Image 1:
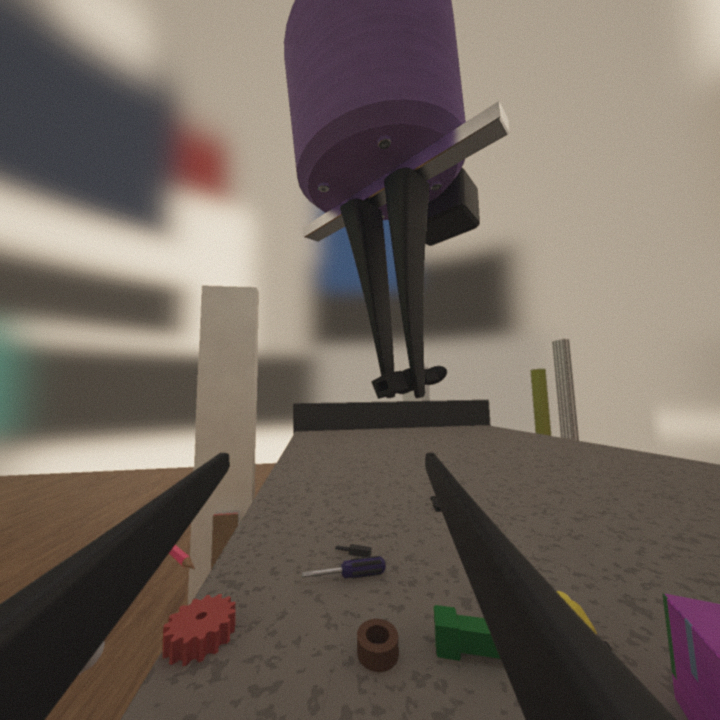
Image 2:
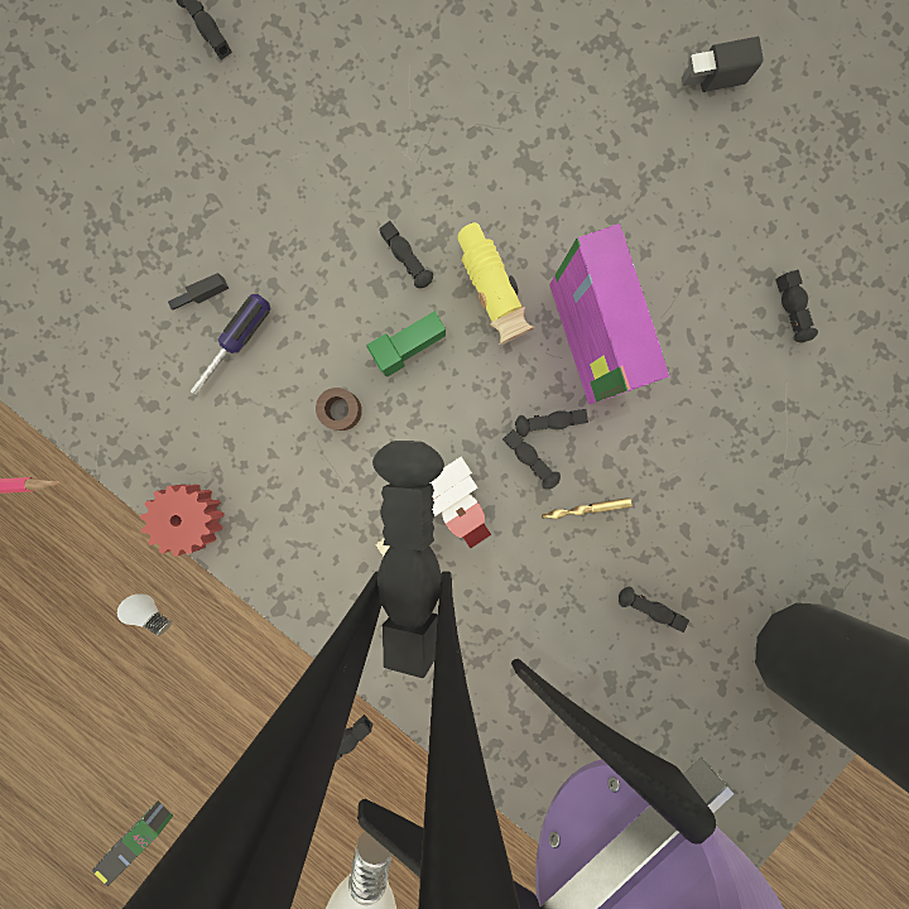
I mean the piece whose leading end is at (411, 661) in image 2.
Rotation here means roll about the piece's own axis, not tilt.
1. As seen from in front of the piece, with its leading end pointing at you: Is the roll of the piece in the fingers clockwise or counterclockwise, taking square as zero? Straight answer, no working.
counterclockwise
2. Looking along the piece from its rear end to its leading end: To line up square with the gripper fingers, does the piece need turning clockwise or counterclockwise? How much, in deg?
counterclockwise, 19.8 degrees
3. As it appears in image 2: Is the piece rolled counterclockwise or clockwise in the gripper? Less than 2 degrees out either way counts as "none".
clockwise
